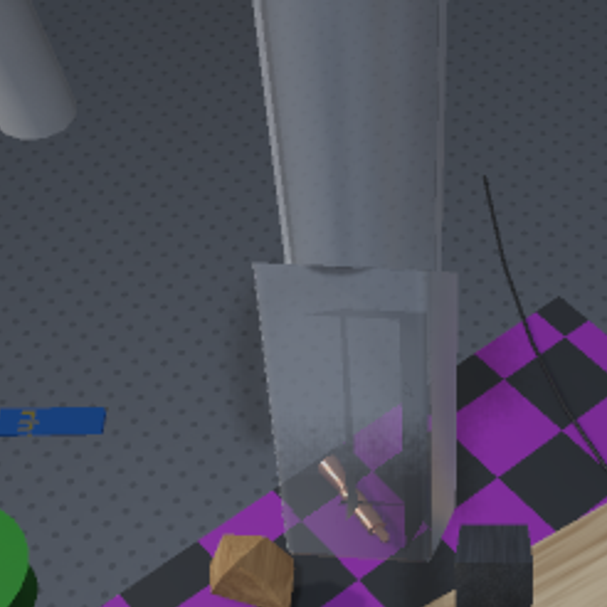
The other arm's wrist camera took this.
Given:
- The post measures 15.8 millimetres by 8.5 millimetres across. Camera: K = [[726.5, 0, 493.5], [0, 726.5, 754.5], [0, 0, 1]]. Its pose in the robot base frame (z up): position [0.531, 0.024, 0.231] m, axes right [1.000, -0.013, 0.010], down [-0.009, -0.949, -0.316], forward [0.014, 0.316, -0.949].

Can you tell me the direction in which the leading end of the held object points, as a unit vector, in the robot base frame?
[-0.04, -0.62, -0.79]

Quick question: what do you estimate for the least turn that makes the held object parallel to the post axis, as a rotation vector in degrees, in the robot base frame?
[-1, -2, 1]
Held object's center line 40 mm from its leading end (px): (356, 47)
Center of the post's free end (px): (494, 542)
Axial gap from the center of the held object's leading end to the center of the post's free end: 2 mm
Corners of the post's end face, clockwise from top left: (460, 524), (527, 524), (533, 563), (454, 563)
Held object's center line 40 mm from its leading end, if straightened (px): (340, 49)

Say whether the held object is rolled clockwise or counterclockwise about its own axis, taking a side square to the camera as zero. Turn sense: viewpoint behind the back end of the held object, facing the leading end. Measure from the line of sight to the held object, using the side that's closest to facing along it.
Clockwise
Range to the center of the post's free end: 8.9 cm

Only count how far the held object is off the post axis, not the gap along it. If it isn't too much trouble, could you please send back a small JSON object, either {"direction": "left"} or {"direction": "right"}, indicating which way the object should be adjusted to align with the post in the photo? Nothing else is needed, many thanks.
{"direction": "right"}

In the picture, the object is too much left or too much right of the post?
Too much left
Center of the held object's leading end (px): (379, 527)
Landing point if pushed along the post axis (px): (381, 545)

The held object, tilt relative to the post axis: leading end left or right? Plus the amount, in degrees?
Left, 2 deg

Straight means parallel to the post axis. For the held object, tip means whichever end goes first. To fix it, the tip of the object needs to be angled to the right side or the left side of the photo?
It needs to be angled to the right side.
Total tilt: 2 deg
